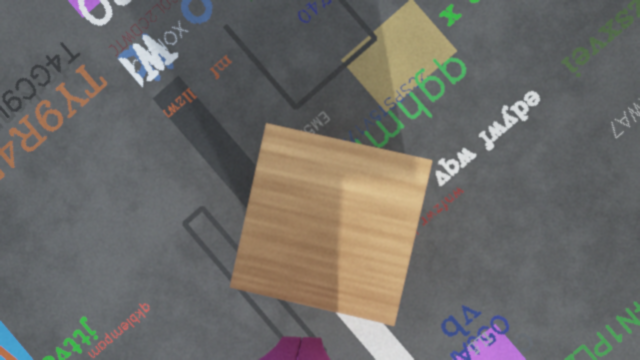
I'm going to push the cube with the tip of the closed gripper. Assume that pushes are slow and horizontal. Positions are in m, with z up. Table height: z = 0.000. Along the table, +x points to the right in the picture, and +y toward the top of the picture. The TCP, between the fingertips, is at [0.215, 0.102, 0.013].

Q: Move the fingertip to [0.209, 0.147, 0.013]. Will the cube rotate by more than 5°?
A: Yes
